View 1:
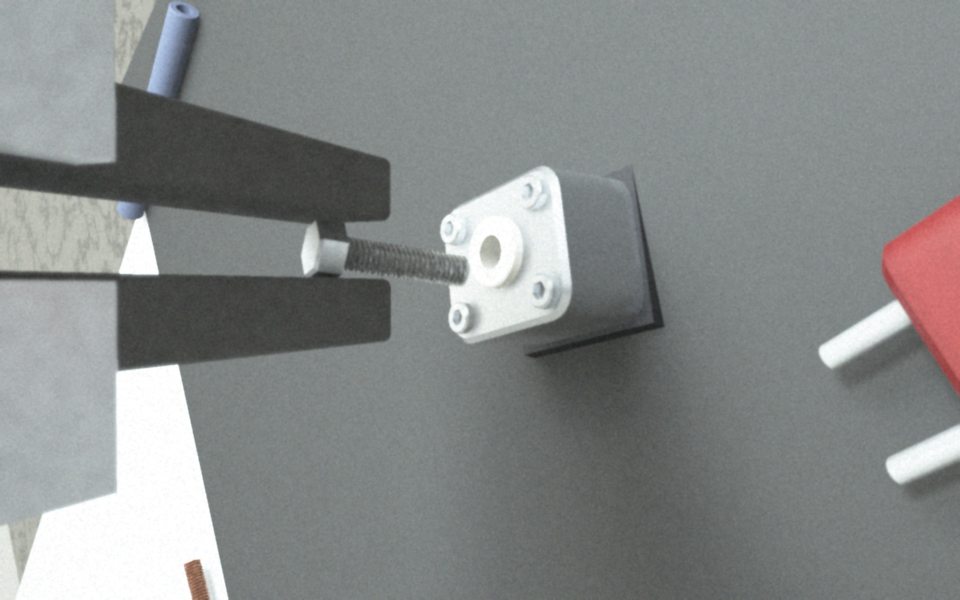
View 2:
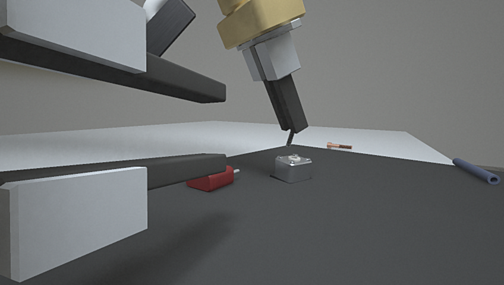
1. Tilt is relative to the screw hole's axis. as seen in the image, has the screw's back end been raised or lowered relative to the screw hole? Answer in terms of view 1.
it's been raised.

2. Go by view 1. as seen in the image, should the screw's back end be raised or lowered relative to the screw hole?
it should be lowered.

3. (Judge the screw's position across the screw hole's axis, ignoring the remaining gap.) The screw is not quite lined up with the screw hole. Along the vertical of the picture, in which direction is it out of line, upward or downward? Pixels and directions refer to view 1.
Downward

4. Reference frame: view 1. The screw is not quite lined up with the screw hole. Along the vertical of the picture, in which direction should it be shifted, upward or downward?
Upward

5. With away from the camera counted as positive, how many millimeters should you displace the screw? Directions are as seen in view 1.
7.8 mm

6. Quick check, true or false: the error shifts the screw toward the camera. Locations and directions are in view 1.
True

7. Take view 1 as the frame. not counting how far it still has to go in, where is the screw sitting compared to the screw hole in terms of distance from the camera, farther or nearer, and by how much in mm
nearer, 7.8 mm

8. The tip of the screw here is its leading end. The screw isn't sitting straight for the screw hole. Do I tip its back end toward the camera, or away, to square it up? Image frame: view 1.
Toward

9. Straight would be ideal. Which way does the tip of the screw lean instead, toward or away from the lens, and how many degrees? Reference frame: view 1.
Toward the lens, 10°
